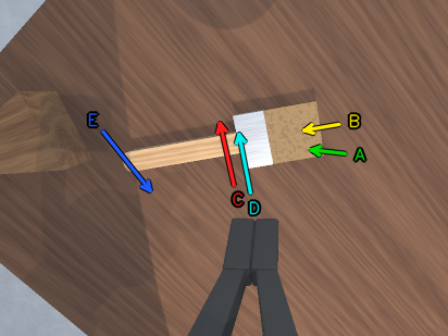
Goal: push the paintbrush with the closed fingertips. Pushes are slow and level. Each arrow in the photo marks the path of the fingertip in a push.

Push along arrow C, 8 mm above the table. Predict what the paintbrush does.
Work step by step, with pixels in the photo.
The push goes from (233, 185) to (220, 123).
In the photo, it goes mostly up.
The center of mass is at (241, 141).
The push's line passes left of the center of mass.
Pushing up, left of the center of mass, turns it clockwise.
Answer: It slides, and turns clockwise by about 25° (seen from above).
